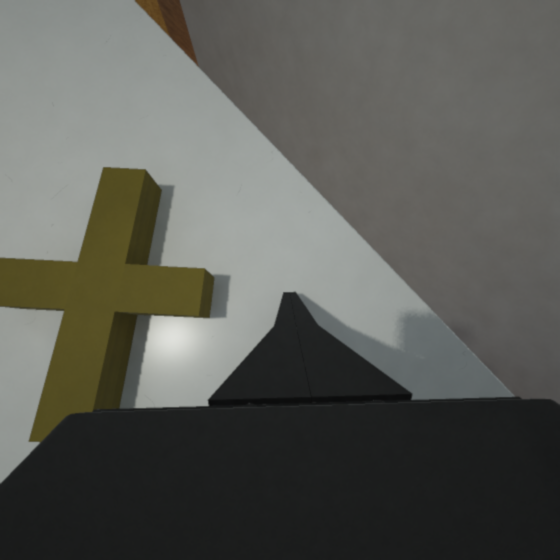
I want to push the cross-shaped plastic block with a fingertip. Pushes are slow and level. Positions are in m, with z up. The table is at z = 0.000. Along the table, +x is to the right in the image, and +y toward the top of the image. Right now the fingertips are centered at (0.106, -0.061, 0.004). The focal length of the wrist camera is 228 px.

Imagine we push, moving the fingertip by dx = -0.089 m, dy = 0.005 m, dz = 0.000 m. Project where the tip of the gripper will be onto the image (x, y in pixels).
(161, 294)

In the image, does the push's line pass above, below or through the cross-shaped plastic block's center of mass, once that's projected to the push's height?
Through it

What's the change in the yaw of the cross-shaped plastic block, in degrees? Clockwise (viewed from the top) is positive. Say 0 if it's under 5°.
0

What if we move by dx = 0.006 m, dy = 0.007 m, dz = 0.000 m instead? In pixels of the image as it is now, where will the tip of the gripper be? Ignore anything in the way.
(297, 291)
